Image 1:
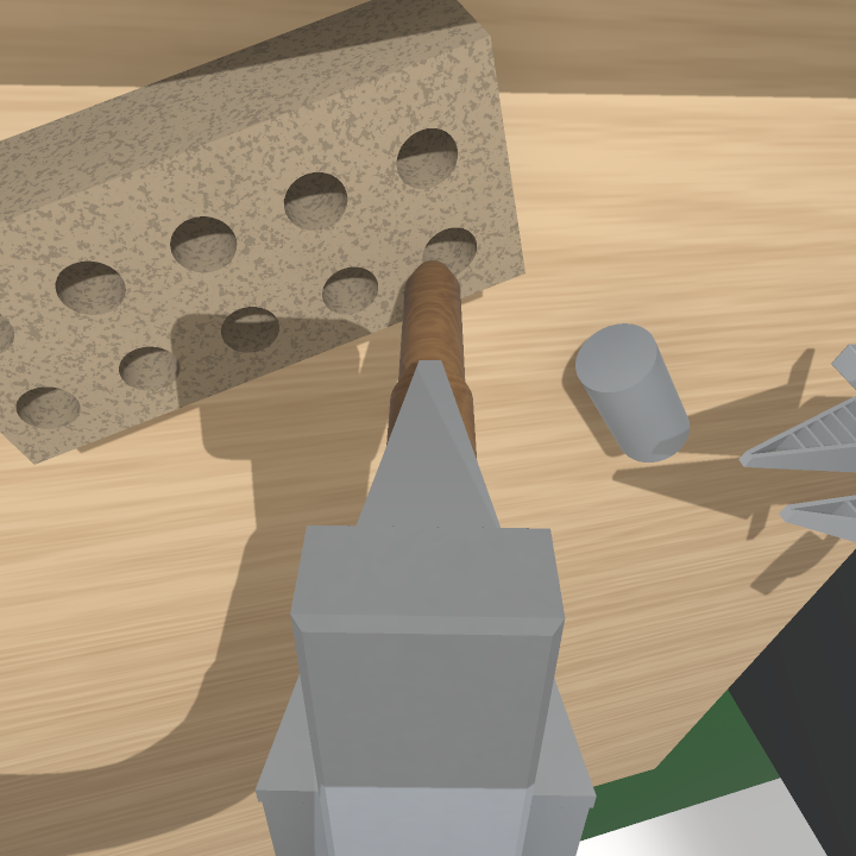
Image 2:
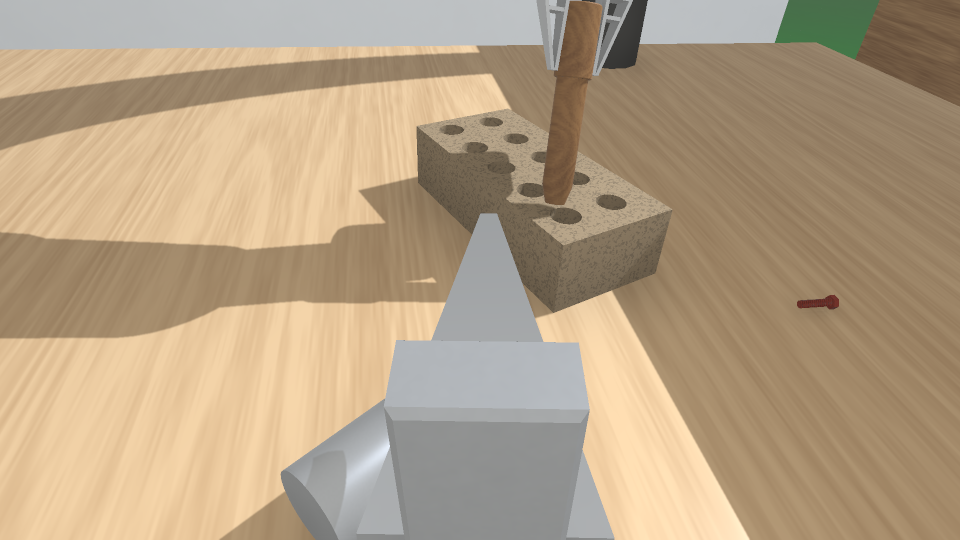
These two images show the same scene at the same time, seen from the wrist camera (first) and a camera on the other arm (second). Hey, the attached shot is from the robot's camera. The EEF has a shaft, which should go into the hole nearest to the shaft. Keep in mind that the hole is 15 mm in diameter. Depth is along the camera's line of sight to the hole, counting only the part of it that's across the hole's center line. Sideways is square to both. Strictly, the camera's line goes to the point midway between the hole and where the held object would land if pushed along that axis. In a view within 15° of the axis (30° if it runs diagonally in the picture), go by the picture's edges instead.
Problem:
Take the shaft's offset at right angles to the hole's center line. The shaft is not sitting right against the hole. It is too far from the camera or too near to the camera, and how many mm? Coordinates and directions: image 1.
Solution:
Too far from the camera, by 1 mm.
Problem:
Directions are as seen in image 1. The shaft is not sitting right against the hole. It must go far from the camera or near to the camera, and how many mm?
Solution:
Near to the camera, by 1 mm.
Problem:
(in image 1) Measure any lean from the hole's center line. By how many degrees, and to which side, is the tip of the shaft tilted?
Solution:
11.9° to the right
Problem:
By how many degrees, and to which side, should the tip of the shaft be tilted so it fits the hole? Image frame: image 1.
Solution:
11.9° to the left
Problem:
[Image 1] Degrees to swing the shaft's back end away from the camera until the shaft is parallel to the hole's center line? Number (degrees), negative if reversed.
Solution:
16.9
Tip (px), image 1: (432, 276)
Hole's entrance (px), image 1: (449, 252)
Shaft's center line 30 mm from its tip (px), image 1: (432, 336)
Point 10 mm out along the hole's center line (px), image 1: (462, 275)
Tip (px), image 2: (554, 203)
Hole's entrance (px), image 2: (565, 215)
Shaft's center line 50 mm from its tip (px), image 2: (570, 91)
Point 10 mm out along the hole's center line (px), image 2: (568, 196)
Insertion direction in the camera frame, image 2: [-0.04, 0.80, 0.59]
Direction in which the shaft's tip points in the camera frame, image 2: [-0.10, 0.95, 0.28]
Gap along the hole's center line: 4 mm
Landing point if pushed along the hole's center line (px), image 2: (553, 210)
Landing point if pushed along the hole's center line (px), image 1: (428, 268)
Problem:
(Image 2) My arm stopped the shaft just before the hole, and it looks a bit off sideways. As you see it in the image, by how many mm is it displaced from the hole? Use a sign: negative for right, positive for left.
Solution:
+6 mm
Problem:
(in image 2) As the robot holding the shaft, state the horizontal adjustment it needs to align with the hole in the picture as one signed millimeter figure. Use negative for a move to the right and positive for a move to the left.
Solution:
-6 mm
